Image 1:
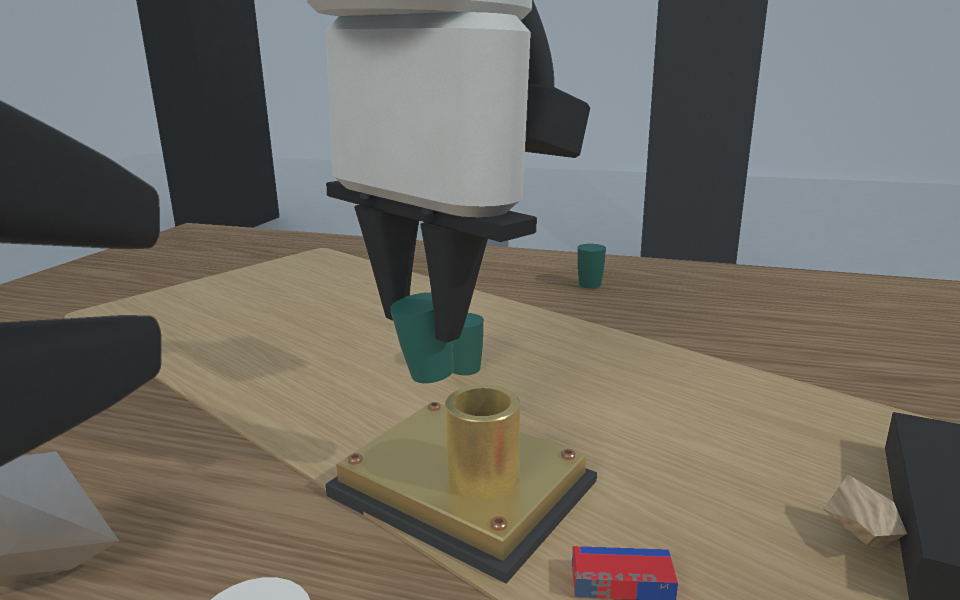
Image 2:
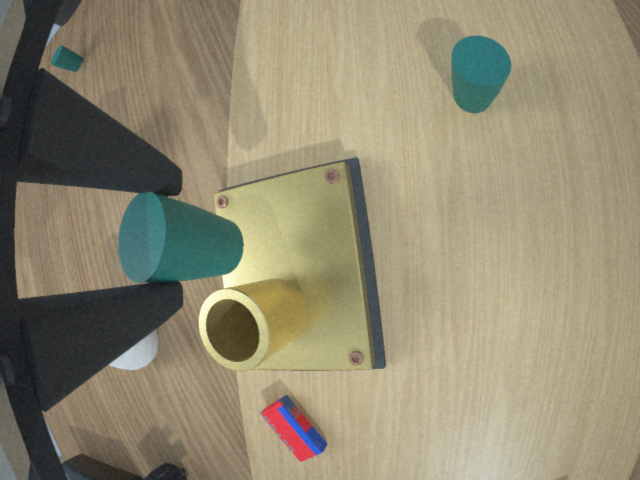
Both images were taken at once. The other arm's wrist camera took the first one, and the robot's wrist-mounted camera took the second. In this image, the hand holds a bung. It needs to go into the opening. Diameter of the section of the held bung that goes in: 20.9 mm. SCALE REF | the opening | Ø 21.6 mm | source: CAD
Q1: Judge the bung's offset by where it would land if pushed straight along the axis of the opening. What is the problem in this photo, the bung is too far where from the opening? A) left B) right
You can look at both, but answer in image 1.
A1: A

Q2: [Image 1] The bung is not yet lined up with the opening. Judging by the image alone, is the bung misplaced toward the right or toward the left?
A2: Toward the left

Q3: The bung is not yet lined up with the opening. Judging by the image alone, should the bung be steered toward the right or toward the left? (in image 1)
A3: Toward the right

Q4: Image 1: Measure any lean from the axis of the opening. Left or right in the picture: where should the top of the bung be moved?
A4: Right

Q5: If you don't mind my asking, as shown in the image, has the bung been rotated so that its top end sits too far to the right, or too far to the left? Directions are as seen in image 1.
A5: Its top end sits 8.3° too far to the left.

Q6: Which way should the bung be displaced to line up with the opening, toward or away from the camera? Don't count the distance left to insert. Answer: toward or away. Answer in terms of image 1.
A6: toward
